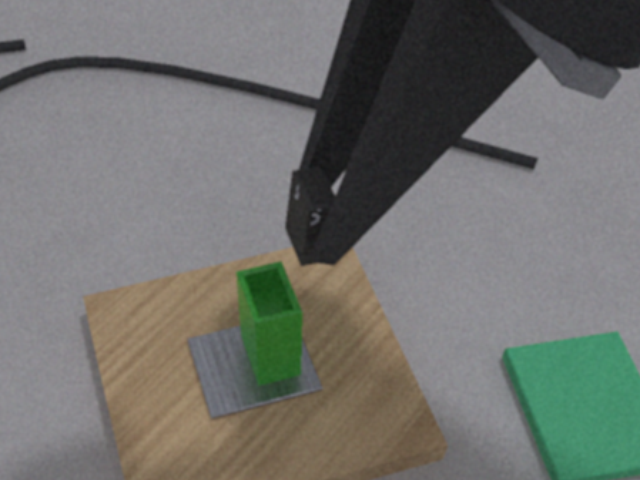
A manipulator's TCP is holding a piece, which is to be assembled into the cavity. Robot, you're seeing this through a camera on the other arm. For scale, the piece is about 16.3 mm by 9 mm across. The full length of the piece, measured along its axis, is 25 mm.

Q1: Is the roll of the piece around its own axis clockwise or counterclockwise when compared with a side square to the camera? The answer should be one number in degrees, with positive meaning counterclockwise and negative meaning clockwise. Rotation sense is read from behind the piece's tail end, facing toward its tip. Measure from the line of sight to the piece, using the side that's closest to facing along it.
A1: 25.4
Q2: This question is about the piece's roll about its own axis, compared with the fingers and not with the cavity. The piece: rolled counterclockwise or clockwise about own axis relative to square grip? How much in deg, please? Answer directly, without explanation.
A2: Counterclockwise, 0.3°
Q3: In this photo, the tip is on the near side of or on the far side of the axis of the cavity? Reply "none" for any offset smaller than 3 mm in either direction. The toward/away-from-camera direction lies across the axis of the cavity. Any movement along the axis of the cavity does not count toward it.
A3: none
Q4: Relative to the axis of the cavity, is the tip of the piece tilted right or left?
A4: Left
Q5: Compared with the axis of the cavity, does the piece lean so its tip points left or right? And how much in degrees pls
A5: Left, 5.5°
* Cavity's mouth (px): [268, 290]
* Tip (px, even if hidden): [306, 246]
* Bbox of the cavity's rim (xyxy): [244, 266, 294, 316]
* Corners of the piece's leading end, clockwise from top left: [288, 231], [309, 228], [324, 261], [302, 265]
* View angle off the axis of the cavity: 40.5°
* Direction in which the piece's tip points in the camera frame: [-0.09, 0.52, 0.85]
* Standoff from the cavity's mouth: 20.0 mm
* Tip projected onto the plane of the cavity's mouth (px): [304, 289]
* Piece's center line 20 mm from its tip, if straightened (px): [307, 197]
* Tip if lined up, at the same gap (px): [267, 248]
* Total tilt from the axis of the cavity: 5.6°
